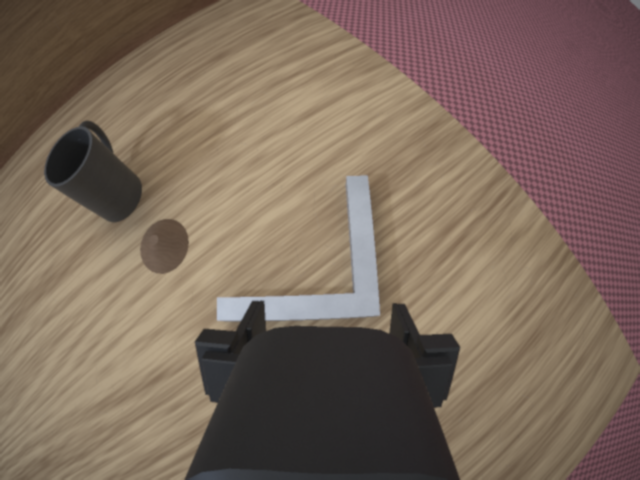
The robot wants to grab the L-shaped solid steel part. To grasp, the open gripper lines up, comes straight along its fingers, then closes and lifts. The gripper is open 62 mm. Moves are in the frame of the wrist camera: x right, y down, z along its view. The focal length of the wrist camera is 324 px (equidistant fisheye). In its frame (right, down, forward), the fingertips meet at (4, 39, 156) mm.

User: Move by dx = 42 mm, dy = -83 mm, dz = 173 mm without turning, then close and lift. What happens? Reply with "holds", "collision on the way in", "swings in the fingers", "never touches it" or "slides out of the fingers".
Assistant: swings in the fingers
